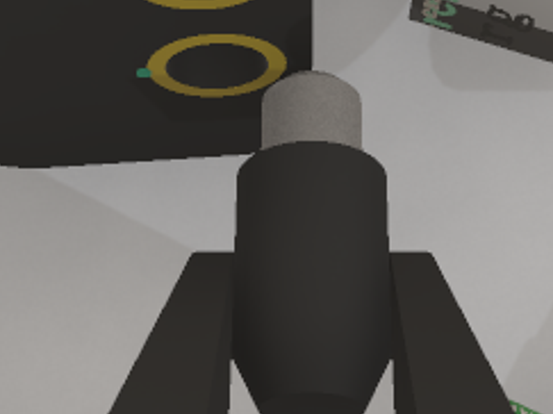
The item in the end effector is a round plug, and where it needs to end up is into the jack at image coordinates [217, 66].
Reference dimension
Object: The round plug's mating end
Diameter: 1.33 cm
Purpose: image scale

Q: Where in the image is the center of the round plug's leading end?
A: (311, 90)

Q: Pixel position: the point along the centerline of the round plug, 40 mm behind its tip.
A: (311, 368)

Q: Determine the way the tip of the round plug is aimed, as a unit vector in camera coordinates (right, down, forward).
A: [0.00, -0.90, 0.44]

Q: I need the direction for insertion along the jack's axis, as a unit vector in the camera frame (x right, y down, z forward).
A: [-0.07, -0.96, 0.28]

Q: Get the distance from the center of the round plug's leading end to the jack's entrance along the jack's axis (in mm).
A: 2.2 mm

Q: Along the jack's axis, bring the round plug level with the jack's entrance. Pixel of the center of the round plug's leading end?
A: (310, 76)

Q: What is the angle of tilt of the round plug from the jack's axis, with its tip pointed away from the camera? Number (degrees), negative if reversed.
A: 10

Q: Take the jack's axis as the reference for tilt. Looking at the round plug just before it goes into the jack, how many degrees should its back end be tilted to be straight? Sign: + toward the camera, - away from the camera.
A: -10°

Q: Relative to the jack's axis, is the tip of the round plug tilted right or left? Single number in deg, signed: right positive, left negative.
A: 4

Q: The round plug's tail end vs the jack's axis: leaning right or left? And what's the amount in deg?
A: left, 4°

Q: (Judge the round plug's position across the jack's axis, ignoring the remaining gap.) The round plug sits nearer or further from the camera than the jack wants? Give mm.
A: Further, 4.6 mm.

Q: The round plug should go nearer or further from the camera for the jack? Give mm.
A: Nearer, 4.6 mm.
